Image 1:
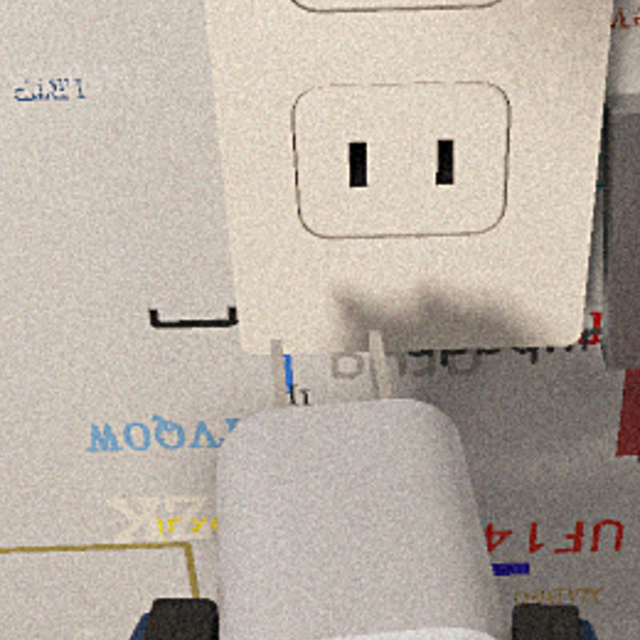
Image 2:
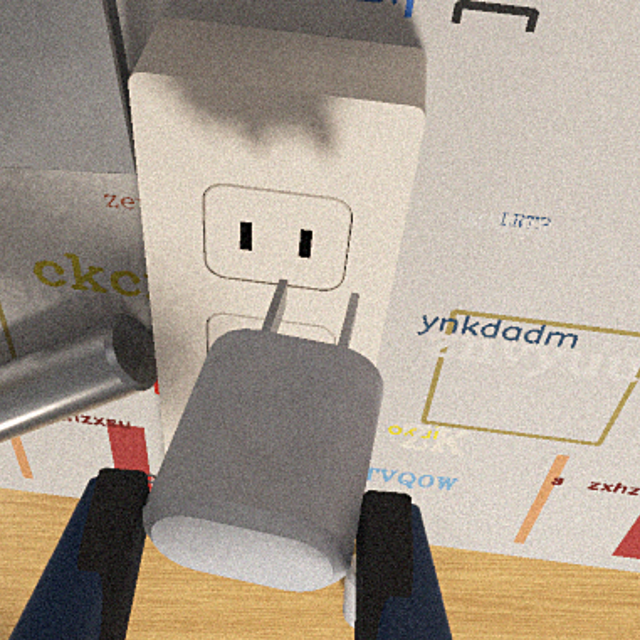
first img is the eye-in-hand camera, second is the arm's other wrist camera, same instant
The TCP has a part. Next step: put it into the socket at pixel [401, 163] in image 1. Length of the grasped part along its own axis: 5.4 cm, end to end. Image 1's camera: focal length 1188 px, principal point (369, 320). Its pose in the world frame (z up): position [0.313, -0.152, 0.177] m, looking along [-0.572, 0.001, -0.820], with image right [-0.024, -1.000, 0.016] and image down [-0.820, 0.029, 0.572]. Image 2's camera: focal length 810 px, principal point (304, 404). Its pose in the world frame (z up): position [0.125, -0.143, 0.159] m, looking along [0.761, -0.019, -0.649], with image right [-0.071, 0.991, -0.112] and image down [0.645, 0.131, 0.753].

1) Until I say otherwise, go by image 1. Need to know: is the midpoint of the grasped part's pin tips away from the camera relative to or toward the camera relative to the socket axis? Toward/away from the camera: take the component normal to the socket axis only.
away
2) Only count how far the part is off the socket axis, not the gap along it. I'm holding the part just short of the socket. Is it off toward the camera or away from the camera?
It's off away from the camera.
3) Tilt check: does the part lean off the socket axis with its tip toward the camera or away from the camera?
toward
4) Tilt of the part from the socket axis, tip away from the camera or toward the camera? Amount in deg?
toward, 2°
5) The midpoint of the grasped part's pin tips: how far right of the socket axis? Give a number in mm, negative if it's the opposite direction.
-11.0
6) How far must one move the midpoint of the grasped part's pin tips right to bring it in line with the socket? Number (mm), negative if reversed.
11.0
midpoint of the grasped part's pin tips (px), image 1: (326, 352)
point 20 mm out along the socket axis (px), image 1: (407, 234)
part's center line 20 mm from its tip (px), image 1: (339, 458)
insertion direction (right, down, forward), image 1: [-0.02, -0.57, 0.82]
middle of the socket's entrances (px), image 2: (275, 240)
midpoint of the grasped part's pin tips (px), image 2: (318, 298)
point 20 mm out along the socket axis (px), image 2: (261, 303)
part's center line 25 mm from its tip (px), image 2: (288, 399)
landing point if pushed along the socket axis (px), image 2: (333, 199)
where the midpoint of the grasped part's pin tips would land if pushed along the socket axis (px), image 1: (328, 236)
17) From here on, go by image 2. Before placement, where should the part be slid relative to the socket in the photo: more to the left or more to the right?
It should be slid more to the left.
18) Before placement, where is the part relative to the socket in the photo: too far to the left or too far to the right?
It's too far to the right.
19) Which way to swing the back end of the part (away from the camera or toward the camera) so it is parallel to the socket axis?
away
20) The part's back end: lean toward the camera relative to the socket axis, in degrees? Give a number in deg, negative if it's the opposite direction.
2
